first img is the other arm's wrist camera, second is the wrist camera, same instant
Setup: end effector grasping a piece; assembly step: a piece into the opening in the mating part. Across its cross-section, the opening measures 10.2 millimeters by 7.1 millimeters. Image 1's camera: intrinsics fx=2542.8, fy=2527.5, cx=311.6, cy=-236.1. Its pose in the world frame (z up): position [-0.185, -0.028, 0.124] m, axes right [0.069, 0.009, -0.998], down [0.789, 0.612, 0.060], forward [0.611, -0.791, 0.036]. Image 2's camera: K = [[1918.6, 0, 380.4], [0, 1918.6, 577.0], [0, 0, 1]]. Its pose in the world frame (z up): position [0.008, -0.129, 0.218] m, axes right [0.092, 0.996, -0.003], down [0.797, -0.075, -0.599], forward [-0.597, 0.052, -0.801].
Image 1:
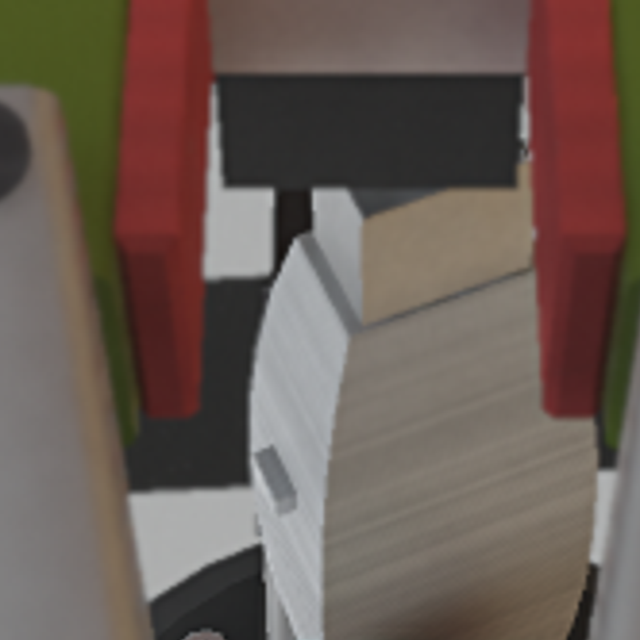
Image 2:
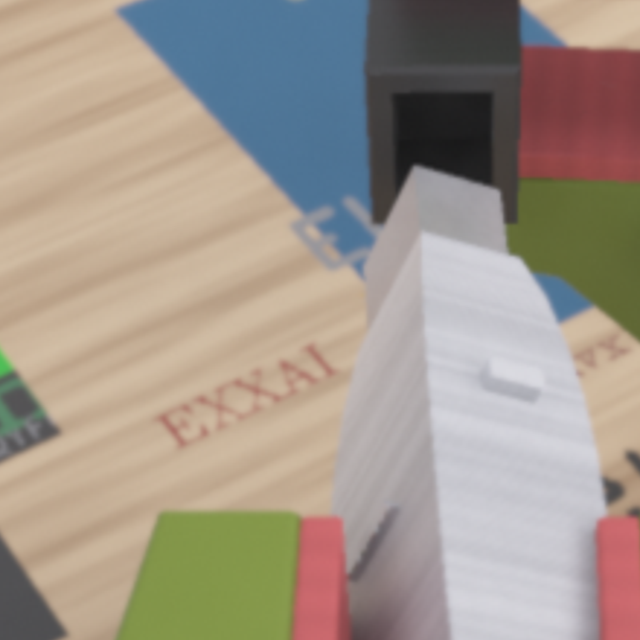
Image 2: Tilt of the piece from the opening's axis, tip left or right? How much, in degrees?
left, 4 degrees
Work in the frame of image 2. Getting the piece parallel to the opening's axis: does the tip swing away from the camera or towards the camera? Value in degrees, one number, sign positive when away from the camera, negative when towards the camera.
+1
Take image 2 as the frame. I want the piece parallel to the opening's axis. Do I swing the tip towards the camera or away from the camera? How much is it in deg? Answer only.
away, 1 degree
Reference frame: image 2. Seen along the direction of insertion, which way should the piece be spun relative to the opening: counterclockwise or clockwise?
It should be spun counterclockwise.
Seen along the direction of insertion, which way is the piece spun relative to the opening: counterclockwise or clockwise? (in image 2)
It's spun clockwise.
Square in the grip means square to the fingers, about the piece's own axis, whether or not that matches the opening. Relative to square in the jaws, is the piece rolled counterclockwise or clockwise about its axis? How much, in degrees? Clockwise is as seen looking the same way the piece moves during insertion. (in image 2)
clockwise, 24 degrees
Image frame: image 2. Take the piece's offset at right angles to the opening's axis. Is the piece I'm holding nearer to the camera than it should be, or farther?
It's farther than it should be.
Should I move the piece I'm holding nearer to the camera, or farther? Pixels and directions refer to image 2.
I should move it nearer.
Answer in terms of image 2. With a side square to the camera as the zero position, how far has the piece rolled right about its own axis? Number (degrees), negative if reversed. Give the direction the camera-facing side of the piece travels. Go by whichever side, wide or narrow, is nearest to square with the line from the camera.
+27
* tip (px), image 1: (421, 147)
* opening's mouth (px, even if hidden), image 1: (369, 103)
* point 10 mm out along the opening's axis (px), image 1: (369, 222)
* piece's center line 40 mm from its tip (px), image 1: (422, 584)
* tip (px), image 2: (430, 225)
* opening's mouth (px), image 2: (443, 151)
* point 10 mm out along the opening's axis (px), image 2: (441, 244)
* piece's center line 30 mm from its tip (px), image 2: (459, 552)
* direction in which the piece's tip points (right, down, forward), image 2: [-0.04, -0.78, 0.63]
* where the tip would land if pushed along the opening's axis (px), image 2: (431, 181)
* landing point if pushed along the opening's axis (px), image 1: (422, 88)
